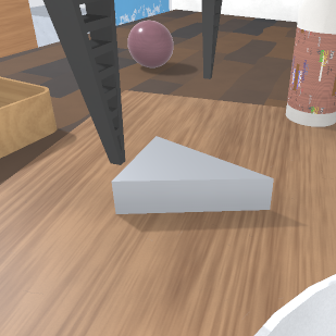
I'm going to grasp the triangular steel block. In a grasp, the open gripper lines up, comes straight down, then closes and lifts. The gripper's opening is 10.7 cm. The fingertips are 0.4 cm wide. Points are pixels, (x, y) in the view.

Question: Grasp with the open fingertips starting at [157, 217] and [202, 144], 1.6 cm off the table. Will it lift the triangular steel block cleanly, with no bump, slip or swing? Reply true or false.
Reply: true
